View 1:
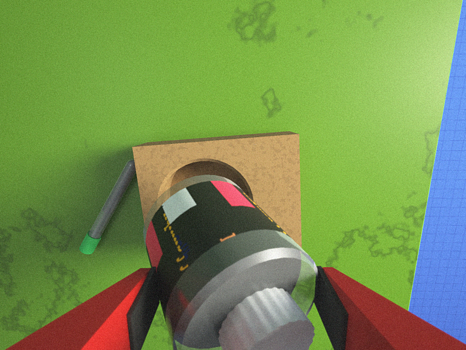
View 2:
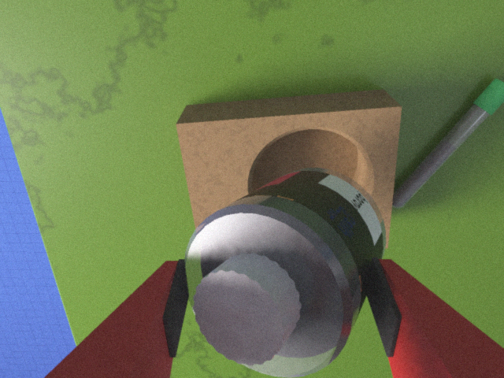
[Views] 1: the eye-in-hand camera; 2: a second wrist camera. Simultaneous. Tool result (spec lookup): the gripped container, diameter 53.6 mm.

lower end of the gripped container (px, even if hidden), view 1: (198, 222)
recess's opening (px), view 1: (205, 206)
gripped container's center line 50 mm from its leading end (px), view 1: (245, 300)
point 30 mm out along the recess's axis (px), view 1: (199, 225)
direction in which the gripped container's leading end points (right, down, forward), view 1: [-0.42, -0.40, 0.81]
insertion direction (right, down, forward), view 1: [0.01, -0.22, 0.98]
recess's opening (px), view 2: (310, 186)
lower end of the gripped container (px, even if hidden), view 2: (318, 230)
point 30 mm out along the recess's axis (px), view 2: (318, 220)
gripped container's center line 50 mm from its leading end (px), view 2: (268, 284)
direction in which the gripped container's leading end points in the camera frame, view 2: [0.45, -0.23, 0.86]
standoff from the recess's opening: 32.8 mm
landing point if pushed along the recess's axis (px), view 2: (310, 191)
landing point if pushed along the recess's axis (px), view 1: (205, 201)
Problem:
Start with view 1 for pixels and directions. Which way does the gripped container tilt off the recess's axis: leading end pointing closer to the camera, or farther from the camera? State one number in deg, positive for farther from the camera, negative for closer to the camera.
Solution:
-4.6
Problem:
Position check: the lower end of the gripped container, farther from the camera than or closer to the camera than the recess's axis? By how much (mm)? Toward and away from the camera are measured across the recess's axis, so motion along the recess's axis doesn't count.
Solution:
closer, 2.9 mm
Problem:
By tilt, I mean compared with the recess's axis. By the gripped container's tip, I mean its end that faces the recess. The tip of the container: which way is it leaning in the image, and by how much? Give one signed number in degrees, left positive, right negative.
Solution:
28.6°
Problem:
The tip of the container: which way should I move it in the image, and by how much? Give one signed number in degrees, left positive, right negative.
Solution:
-28.6°
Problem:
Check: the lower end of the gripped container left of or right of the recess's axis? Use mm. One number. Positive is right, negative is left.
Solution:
-1.0
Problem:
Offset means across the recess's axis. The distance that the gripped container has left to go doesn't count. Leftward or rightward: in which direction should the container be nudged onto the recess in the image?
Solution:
Rightward
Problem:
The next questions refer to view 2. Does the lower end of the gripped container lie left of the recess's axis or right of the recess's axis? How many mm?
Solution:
left, 0.8 mm
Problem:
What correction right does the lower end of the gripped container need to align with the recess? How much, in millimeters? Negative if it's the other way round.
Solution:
0.8
